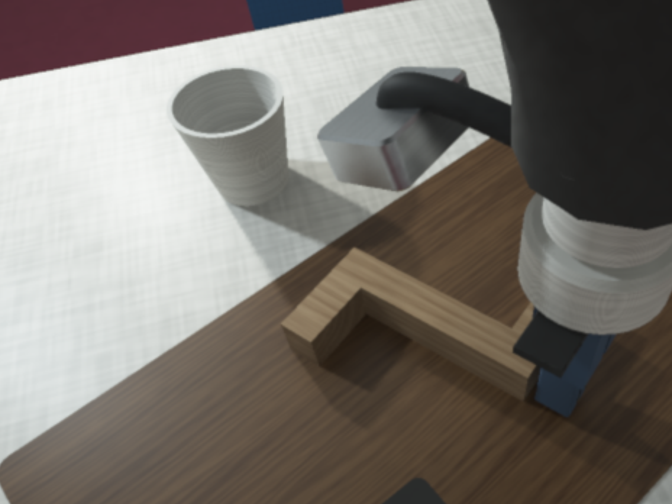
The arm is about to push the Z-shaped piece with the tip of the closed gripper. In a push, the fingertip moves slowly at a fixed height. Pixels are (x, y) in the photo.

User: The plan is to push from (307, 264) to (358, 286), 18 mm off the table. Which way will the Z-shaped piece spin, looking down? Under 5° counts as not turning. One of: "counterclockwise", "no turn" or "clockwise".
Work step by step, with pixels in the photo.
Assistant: In the photo, it goes mostly right.
The center of mass is at (434, 320).
The push's line passes through the center of mass.
Pushing right, through the center of mass, slides it with almost no turn.
Answer: no turn
